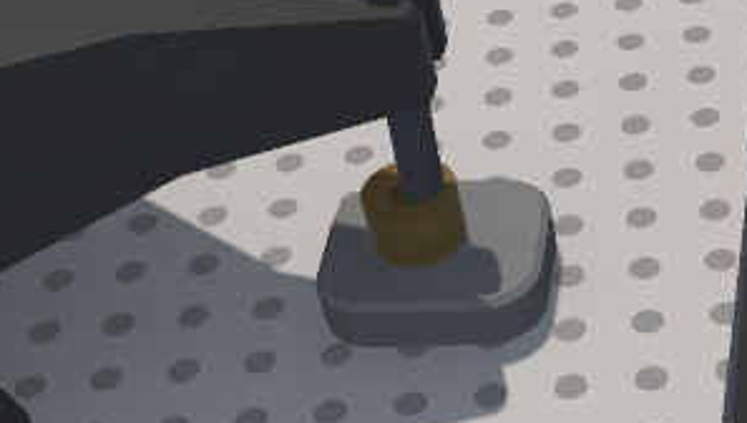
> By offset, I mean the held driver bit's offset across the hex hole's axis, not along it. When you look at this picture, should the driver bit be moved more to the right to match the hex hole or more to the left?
left
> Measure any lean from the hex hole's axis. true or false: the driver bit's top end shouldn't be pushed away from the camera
true
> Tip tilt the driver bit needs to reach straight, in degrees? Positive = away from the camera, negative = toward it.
+5°
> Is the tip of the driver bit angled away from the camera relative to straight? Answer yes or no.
no
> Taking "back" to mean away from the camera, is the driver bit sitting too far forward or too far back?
too far forward
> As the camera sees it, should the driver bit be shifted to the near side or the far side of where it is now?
the far side
